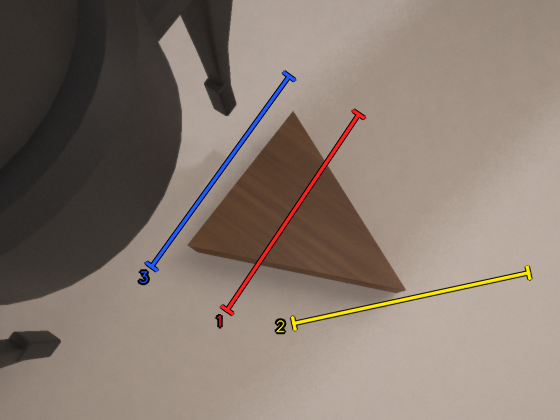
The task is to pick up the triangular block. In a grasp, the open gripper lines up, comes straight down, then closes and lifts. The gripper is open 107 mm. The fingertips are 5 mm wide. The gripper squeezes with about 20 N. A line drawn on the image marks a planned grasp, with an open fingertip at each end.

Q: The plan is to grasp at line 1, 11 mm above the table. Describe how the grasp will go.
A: It's held firmly, and lifts cleanly.
